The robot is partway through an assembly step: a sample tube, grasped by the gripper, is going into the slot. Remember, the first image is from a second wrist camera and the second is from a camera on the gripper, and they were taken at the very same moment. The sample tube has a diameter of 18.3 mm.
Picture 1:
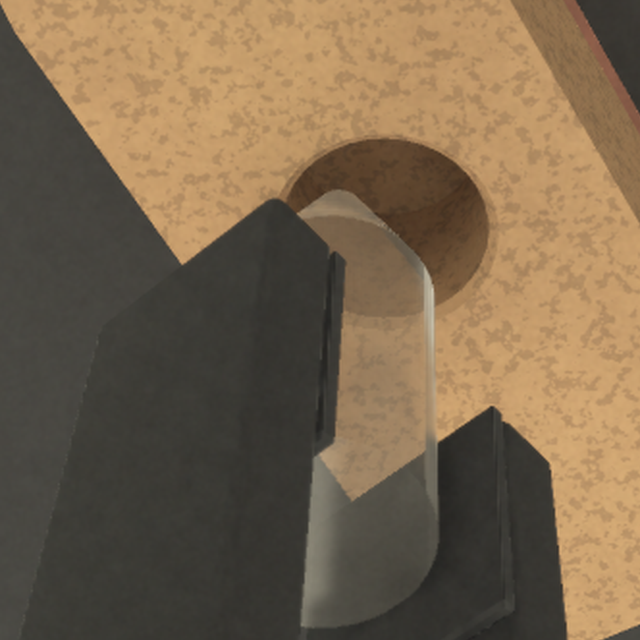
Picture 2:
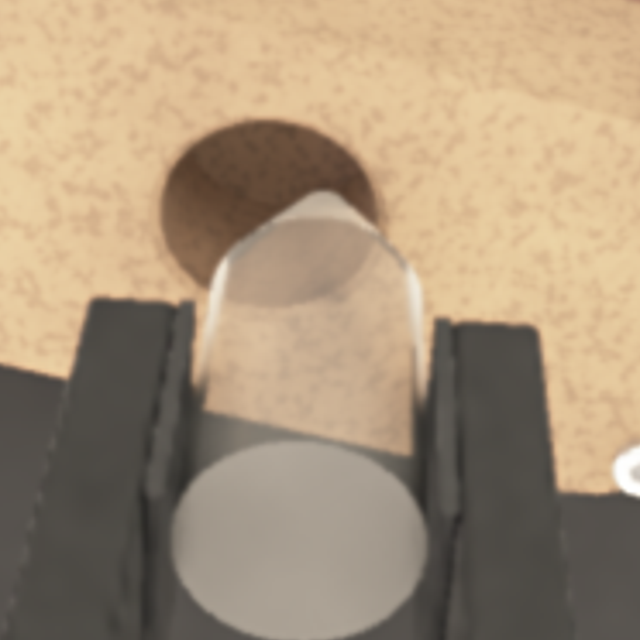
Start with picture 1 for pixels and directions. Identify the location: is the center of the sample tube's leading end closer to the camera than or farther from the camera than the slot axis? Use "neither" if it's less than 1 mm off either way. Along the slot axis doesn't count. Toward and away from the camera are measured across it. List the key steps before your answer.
Picture 1: tip at (339, 210), slot at (384, 235)
Picture 2: tip at (323, 212), slot at (268, 221)
Let g be the gap along the axis, d the offset away from picture 1's camera, and s the offset to the right in picture 1
s ≈ -4.5 mm
In picture 1 it looks -2.3 mm out along the axis: 0.52 g + 0.86 d + 0.02 s = -2.3
In picture 2 it looks -1.4 mm out along the axis: 0.5 g - 0.57 d + 0.65 s = -1.4
Solving: g = 0.1 mm, d = -2.6 mm
Answer: closer
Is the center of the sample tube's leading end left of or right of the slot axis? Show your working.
Tip at (339, 210), slot at (384, 235)
Gap along the axis ≈ 0.2 mm
Pushed straight in, it lands at (339, 209)
Its miss has a component of 46.7 px left
Scale that way ≈ 10.27 px/mm
Offset = 46.7 / 10.27 = 4.5 mm
Answer: left
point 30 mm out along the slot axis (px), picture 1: (378, 421)
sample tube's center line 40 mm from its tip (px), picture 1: (321, 470)
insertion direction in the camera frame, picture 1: [0.00, -0.46, 0.89]
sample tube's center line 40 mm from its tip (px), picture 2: (303, 479)
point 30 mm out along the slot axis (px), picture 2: (246, 410)
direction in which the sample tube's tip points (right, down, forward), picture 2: [0.00, -0.46, 0.89]
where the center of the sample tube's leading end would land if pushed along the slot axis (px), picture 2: (323, 212)
